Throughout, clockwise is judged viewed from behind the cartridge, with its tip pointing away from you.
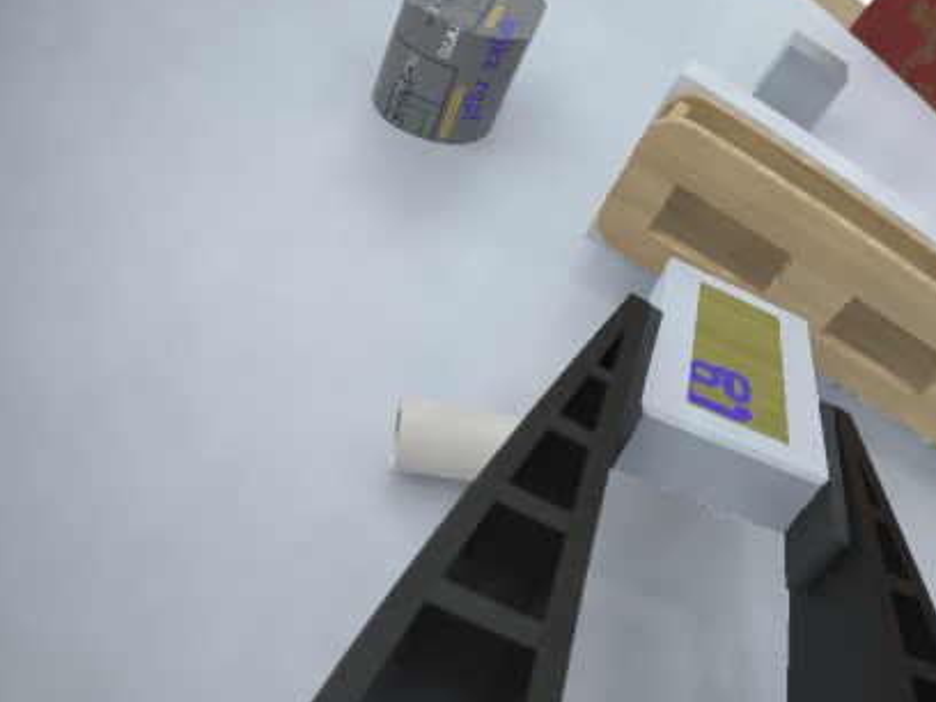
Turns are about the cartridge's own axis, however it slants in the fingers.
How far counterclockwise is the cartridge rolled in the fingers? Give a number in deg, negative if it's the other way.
4
